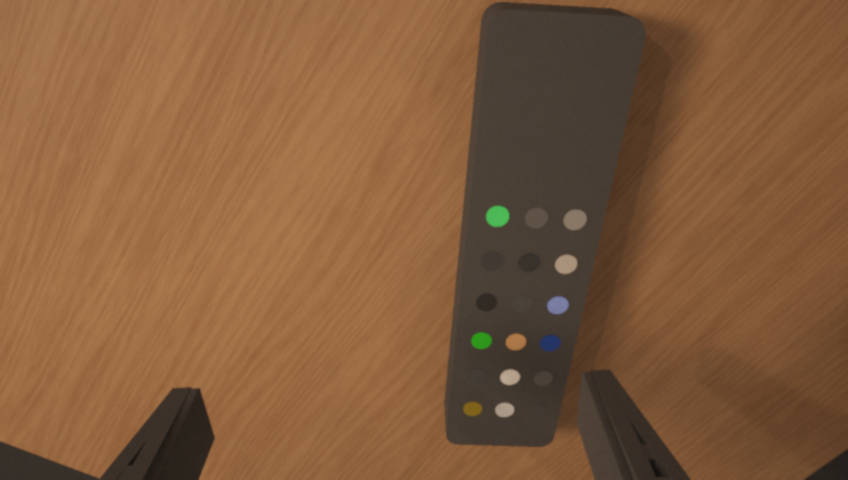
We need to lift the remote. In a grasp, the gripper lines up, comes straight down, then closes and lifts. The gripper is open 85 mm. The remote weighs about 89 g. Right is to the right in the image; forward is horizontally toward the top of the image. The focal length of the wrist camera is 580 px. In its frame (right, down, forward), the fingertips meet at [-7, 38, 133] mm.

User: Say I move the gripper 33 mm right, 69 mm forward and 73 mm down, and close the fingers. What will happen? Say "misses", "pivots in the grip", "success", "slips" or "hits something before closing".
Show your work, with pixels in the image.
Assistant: Open fingertips: [363, 43] and [662, 29]
Their height above the table: 4 mm
Way in: clear.
The fingers overlap it by 13 mm from their tips.
Width at the pads: 41 mm
Once gripped, the pads press on it head-on.
Weight: about 89 g
Center of mass: [523, 259], 73 mm horizontally from the middle of where it's gripped
The pads can hold that.
Answer: success

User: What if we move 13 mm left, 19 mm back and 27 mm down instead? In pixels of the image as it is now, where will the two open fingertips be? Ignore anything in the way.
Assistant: [203, 393] and [500, 381]

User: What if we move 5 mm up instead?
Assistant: [201, 428] and [583, 412]

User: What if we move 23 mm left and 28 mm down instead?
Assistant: [155, 337] and [468, 324]
